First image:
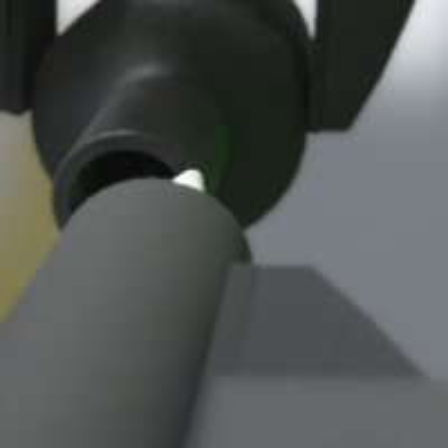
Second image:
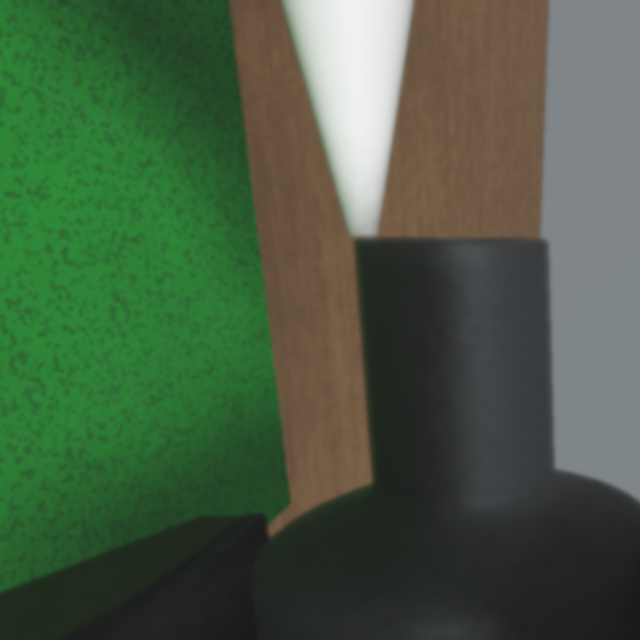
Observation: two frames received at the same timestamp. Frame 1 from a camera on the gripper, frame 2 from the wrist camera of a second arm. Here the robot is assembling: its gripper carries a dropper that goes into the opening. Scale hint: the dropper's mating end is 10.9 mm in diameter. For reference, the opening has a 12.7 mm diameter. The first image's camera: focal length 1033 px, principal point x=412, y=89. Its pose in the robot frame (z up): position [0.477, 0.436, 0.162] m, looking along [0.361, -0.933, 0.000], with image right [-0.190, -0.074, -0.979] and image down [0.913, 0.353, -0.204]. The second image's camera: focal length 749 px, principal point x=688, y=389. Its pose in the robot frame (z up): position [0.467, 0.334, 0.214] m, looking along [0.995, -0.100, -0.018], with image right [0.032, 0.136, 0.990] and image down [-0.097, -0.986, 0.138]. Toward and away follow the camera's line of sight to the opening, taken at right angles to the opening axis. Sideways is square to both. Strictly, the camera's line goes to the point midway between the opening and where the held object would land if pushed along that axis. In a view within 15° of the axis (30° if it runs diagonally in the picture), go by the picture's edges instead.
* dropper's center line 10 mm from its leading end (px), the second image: x=355, y=111
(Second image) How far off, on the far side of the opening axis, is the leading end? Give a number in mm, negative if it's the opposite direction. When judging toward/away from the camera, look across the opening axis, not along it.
-1.4
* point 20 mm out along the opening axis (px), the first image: x=84, y=289
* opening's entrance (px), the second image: x=454, y=238
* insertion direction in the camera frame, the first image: [-0.07, -0.28, 0.96]
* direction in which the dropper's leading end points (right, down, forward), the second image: [-0.02, 0.98, 0.20]
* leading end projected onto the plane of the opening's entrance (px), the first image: x=192, y=178
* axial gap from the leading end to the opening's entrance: 0.2 mm
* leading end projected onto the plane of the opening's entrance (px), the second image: x=363, y=237
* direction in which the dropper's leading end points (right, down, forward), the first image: [-0.06, -0.28, 0.96]
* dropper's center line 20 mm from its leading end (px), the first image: x=160, y=259
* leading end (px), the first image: x=192, y=179
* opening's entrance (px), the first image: x=128, y=204
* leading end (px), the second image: x=363, y=235
